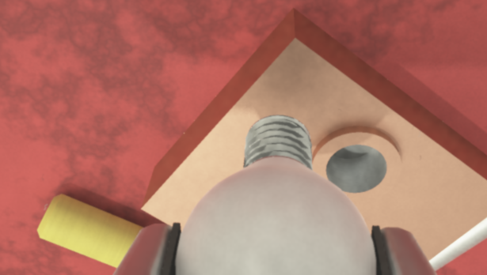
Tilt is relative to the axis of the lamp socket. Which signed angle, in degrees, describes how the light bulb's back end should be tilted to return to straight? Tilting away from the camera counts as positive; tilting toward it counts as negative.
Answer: -3°
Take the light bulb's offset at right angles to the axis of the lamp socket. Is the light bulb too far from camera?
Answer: No
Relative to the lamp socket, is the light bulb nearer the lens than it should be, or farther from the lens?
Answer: Nearer
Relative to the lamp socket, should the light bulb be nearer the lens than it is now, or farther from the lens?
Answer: Farther
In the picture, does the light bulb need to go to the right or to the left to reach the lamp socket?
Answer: It needs to go to the right.
